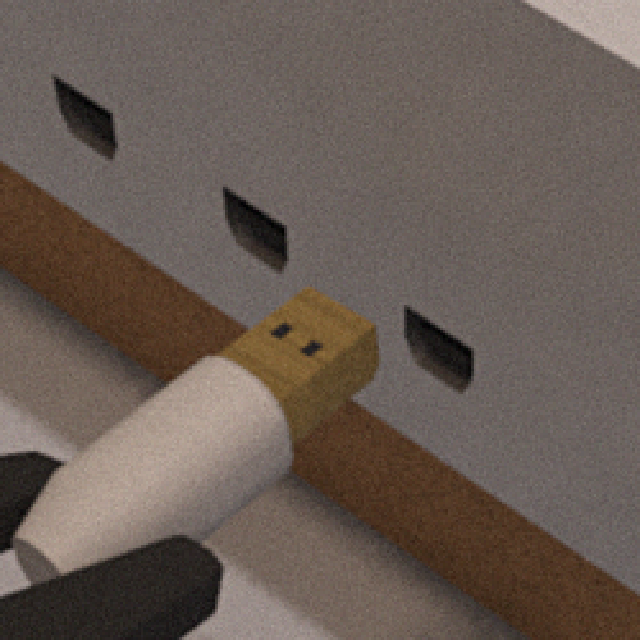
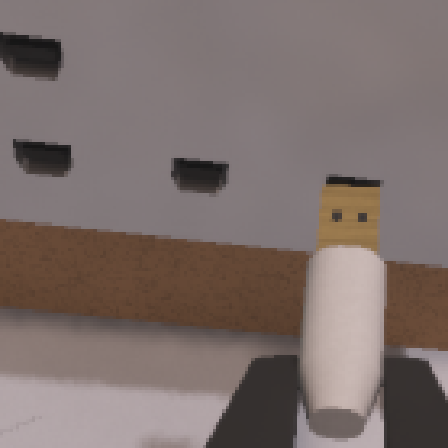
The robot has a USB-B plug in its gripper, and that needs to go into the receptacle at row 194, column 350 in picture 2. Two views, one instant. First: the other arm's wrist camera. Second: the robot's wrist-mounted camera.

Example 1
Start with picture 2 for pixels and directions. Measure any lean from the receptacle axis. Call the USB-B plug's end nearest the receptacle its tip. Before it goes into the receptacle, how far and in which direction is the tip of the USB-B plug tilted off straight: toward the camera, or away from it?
1.6° away from the camera

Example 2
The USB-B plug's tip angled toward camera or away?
away

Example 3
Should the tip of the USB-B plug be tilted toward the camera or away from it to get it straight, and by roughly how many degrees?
Toward the camera, 1.6°

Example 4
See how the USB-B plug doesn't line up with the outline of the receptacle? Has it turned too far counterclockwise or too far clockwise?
counterclockwise

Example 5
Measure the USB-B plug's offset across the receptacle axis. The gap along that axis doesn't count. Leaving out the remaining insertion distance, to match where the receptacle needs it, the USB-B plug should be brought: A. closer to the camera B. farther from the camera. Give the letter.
B

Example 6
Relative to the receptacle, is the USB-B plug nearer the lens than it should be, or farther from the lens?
Nearer
